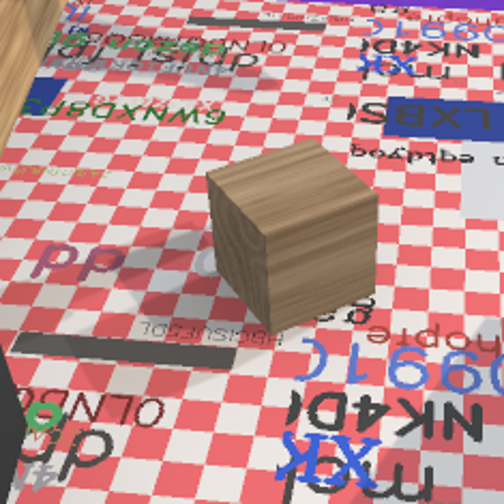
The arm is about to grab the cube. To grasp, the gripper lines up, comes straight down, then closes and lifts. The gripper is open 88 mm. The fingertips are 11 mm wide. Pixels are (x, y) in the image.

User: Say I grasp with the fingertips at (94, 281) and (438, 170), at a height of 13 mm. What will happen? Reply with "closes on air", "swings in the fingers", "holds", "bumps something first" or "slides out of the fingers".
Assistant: holds
